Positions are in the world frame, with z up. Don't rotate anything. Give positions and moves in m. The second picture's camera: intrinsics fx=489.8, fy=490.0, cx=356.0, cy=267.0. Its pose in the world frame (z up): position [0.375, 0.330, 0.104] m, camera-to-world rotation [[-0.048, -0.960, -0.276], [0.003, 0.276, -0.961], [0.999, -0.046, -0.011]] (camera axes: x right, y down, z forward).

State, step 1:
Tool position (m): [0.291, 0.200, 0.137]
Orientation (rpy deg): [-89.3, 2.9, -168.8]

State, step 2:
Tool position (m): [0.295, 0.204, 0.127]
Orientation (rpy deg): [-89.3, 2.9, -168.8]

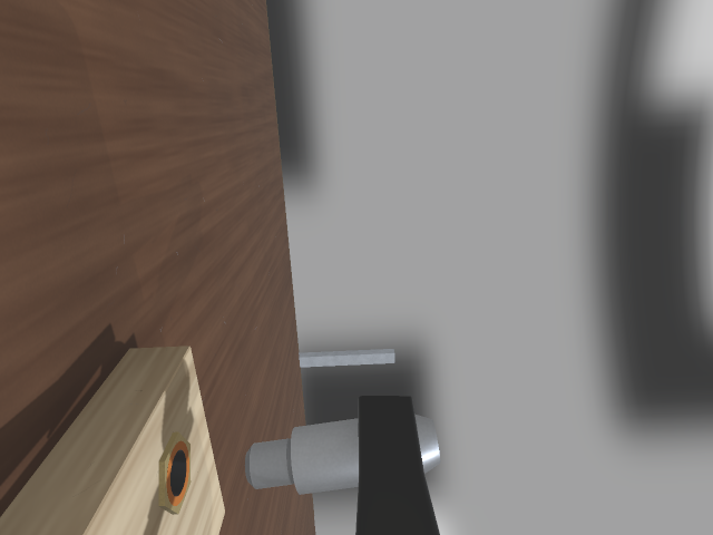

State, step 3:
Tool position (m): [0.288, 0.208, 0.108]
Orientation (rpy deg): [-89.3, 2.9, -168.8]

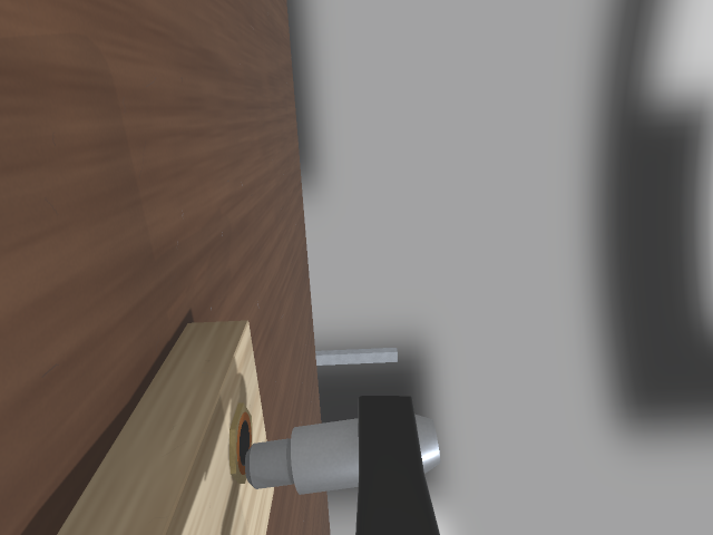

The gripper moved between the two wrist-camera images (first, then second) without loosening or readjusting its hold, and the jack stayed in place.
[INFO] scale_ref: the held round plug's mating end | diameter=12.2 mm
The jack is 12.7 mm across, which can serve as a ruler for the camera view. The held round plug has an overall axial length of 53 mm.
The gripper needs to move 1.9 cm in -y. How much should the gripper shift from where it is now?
[0.000, -0.019, 0.000]
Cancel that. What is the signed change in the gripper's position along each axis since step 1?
[-0.003, 0.008, -0.029]
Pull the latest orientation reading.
[-89.3, 2.9, -168.8]
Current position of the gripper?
[0.288, 0.208, 0.108]
